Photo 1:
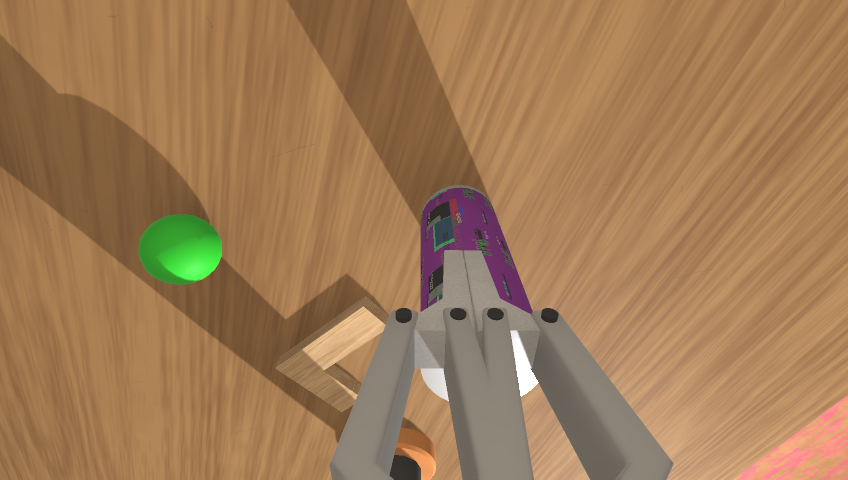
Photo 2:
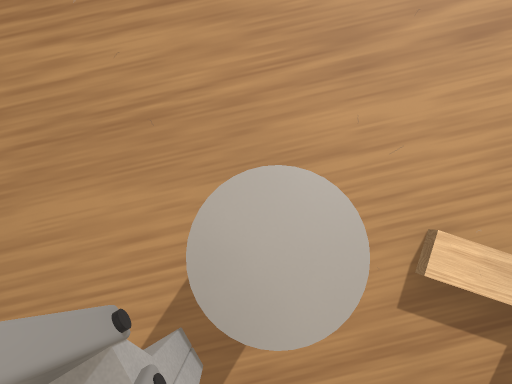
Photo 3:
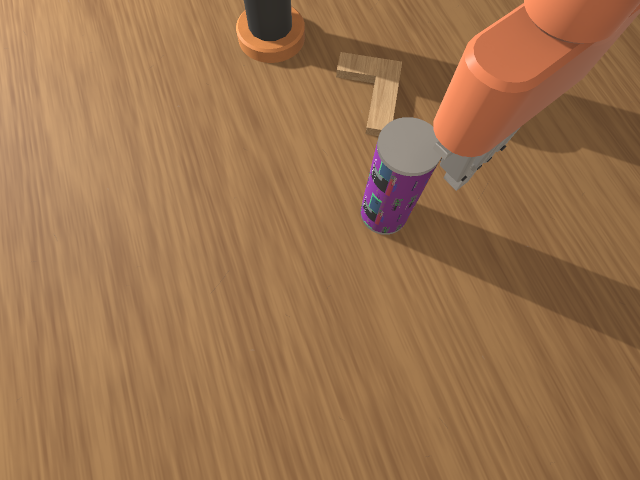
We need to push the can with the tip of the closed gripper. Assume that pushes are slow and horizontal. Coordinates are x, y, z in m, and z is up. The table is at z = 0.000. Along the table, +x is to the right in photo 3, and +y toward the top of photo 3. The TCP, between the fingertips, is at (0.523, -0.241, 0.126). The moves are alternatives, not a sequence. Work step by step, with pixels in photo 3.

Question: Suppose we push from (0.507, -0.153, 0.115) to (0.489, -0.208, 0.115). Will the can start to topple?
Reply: Center of mass: (395, 184)
Path: (422, 99) to (407, 151)
The push is 0.115 m up, and the edge of the base is 0.026 m past the center of mass.
Tipping takes table friction over about 0.2, and most tables have more.
Answer: Yes.

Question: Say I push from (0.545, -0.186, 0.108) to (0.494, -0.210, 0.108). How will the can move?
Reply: Center of mass: (395, 184)
Path: (466, 134) to (411, 157)
The push is 0.108 m up, and the edge of the base is 0.026 m past the center of mass.
Tipping takes table friction over about 0.2, and most tables have more.
Answer: It starts to tip over.

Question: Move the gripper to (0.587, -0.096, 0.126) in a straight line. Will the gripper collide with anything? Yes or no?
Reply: Path of the gripper's tip: (455, 179) to (504, 42)
Height above the table: 0.126 m to 0.126 m
Nothing is in the way.
Answer: No
